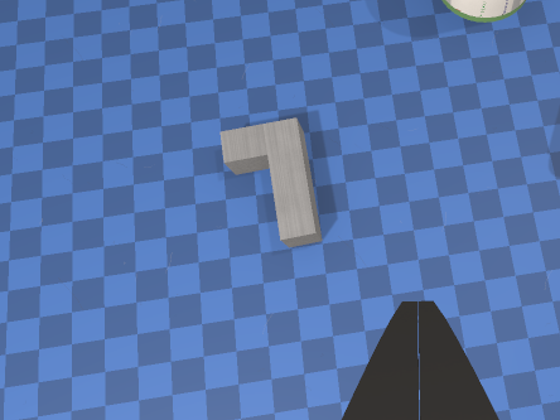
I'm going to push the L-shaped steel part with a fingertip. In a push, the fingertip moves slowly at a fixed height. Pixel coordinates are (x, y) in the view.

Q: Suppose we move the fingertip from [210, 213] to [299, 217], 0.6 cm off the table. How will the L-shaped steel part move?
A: It slides, and turns counterclockwise by about 20° (seen from above).
